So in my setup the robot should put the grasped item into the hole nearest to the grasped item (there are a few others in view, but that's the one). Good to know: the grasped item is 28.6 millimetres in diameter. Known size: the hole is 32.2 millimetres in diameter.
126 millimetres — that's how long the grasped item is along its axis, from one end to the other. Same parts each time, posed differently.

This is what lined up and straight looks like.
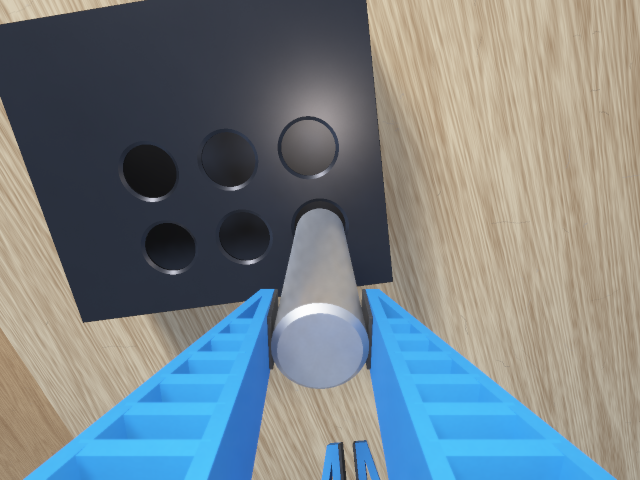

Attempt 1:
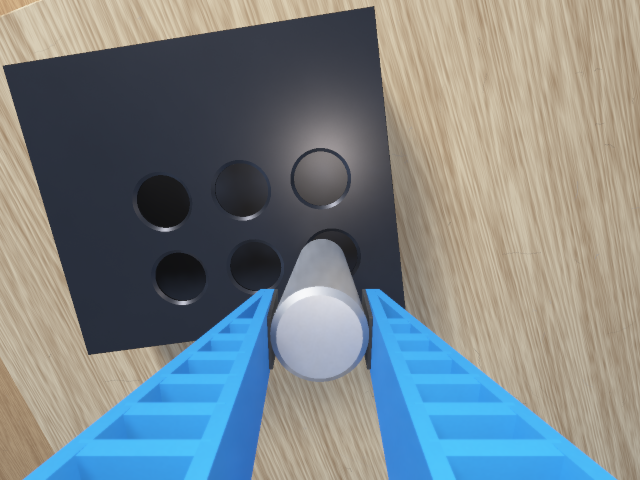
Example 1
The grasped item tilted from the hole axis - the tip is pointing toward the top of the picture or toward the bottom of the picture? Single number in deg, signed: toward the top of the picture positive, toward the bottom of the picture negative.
-6
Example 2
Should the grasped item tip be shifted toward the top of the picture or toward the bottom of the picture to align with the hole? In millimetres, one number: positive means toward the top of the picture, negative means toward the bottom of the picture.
1.9
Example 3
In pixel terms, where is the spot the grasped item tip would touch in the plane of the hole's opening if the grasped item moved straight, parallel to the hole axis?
[321, 259]

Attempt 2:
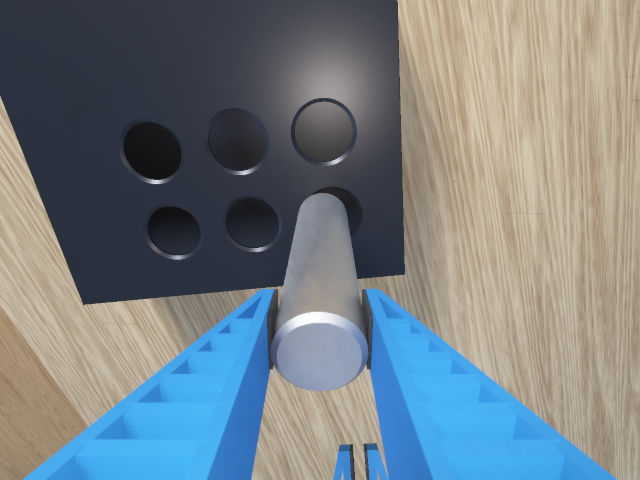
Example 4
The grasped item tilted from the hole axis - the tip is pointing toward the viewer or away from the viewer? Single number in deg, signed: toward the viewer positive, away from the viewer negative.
0
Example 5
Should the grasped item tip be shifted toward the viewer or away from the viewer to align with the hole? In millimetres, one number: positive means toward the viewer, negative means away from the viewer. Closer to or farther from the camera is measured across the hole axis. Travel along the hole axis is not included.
-0.9
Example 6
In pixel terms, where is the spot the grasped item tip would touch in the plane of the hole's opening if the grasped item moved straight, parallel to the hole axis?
[322, 215]

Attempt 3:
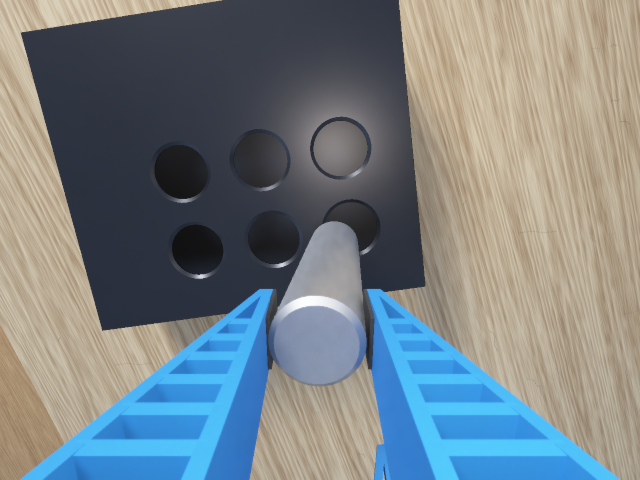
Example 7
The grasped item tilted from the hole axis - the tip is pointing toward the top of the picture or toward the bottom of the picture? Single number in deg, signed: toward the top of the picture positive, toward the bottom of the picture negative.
1
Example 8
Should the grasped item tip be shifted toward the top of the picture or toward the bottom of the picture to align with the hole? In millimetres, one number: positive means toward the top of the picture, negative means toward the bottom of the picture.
8.6
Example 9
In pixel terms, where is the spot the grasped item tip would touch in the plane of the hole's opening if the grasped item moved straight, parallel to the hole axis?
[334, 242]
